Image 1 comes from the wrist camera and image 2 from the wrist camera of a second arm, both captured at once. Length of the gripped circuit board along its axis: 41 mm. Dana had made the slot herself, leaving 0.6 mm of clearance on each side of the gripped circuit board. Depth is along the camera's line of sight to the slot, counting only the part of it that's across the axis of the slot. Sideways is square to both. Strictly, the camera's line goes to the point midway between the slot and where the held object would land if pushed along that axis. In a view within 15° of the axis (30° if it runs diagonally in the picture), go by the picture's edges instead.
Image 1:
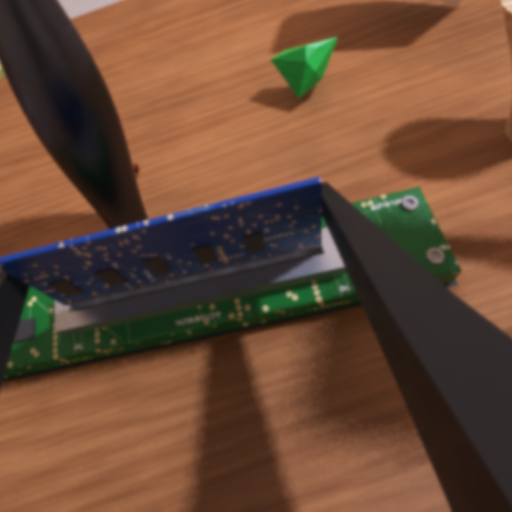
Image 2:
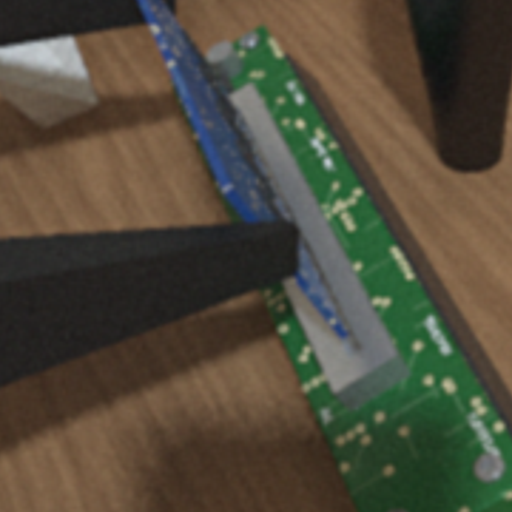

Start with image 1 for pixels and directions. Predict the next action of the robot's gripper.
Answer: It's lined up and straight, so guide it straight in.
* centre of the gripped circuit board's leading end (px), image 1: (188, 275)
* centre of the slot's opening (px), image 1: (191, 279)
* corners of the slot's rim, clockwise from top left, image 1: (71, 303), (319, 245), (322, 254), (71, 311)
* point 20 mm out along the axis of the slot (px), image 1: (175, 258)
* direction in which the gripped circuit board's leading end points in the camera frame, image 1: [0.25, 0.51, 0.82]
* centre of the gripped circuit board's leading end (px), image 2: (278, 201)
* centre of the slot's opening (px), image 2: (286, 215)
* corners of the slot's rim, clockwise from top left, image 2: (229, 113), (239, 107), (360, 347), (347, 355)
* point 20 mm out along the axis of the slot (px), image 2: (237, 149)
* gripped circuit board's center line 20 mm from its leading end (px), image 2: (227, 133)
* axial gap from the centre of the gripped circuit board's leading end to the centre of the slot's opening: 4.2 mm
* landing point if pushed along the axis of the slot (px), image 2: (287, 215)
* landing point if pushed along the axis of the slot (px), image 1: (191, 279)
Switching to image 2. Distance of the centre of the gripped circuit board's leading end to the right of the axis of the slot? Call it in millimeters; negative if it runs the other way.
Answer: +0.3
